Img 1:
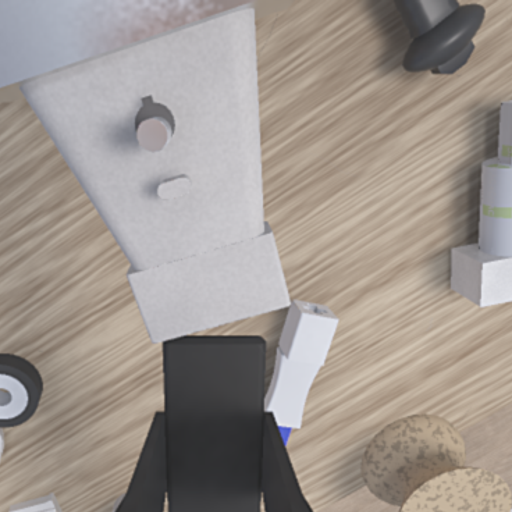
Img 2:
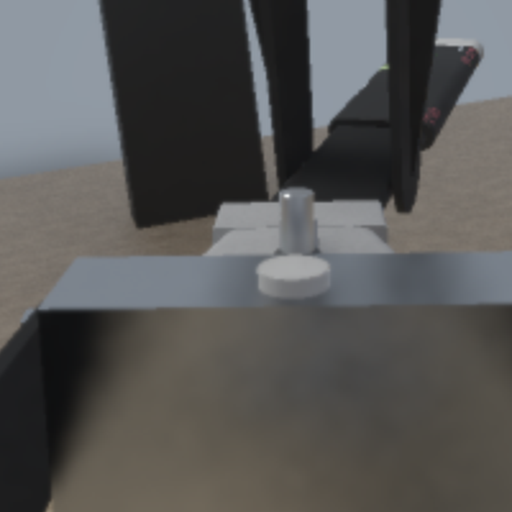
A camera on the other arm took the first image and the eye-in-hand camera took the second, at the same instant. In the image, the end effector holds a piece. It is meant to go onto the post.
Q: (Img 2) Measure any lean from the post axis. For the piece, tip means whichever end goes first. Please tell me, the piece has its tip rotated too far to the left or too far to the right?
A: Too far to the left.
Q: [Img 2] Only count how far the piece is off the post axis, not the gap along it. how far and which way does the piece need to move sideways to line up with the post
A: 1.2 mm right
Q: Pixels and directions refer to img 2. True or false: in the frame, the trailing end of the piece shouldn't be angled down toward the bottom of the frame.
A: False
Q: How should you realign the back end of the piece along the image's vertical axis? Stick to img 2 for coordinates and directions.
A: Tilt it down
